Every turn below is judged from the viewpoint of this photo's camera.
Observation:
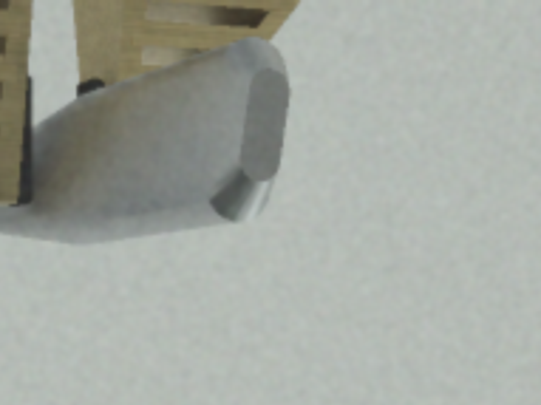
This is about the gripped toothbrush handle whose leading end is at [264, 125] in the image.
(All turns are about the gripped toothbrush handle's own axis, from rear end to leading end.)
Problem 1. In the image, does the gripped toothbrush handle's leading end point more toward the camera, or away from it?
toward

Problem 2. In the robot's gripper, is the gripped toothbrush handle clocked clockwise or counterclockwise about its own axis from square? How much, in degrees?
8 degrees clockwise

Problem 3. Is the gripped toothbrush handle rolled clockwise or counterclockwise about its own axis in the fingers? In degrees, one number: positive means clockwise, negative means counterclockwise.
+8
